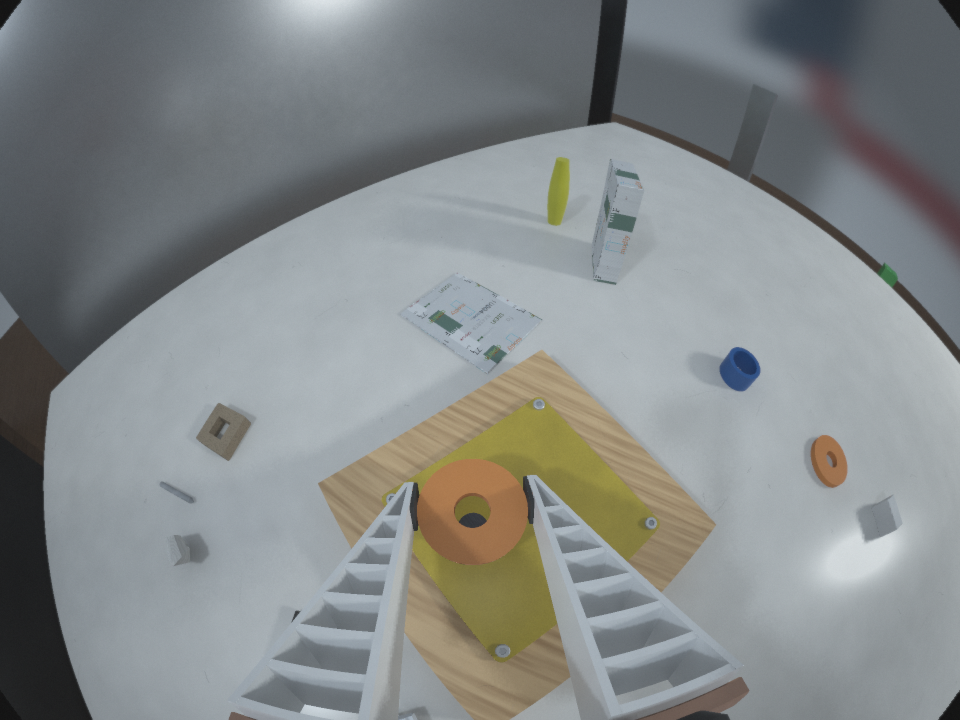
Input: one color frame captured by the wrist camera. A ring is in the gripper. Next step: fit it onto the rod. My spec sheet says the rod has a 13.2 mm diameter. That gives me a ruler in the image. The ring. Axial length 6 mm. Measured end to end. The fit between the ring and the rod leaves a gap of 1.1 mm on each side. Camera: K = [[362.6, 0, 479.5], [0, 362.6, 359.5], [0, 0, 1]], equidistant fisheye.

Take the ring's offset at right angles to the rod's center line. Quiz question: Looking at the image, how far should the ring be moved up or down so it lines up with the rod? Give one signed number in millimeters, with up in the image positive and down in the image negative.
-5.8 mm
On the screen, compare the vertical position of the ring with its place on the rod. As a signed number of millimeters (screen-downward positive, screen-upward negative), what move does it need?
+5.8 mm
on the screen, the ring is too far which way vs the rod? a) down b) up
b
